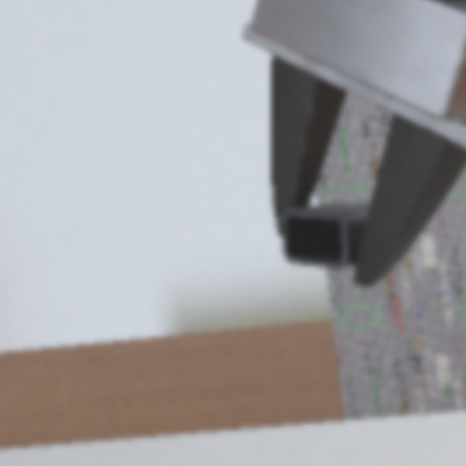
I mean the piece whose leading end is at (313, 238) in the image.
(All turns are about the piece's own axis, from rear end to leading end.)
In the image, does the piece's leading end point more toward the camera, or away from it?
Toward
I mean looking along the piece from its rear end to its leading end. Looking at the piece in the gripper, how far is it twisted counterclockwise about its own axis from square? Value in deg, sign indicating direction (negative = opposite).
-20
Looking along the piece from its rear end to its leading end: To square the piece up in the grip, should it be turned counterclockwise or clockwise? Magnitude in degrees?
20° counterclockwise
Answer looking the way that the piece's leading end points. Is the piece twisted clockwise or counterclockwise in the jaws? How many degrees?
20° clockwise
